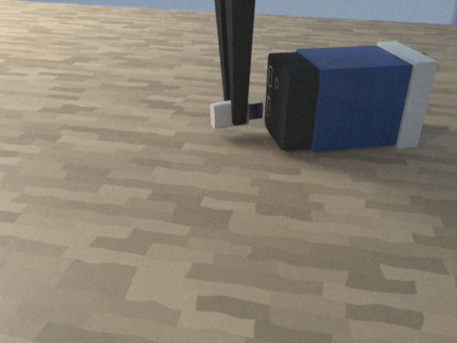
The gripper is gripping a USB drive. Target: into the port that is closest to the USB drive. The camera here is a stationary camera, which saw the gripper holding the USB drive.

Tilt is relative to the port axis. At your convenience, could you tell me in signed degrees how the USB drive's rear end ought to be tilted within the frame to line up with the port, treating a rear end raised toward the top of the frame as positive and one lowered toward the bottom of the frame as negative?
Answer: +3°
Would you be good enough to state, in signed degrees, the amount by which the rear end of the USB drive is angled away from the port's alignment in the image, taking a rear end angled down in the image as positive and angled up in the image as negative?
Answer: +3°
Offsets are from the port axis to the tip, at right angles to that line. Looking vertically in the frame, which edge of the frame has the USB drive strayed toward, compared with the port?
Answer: The bottom edge
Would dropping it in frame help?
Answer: No
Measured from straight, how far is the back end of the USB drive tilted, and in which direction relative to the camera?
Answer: 8°, toward the camera
